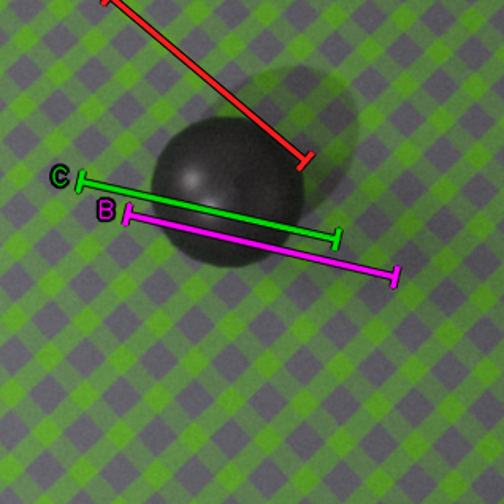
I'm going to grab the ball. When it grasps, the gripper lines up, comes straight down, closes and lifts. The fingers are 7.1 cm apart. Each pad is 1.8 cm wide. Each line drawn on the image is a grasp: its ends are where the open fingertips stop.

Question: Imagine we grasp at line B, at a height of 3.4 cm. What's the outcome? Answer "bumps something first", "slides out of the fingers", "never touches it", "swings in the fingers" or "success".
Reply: slides out of the fingers
